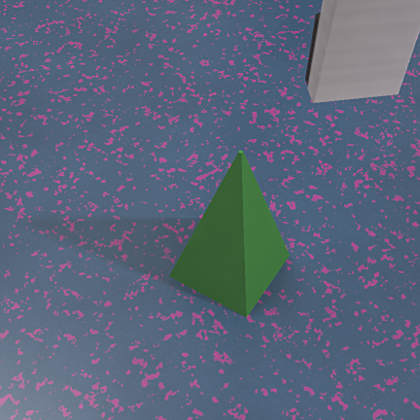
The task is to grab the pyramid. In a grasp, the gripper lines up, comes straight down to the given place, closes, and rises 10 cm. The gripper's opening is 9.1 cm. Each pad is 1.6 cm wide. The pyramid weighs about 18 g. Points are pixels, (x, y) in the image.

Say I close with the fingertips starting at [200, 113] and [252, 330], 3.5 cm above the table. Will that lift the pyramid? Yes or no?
Yes
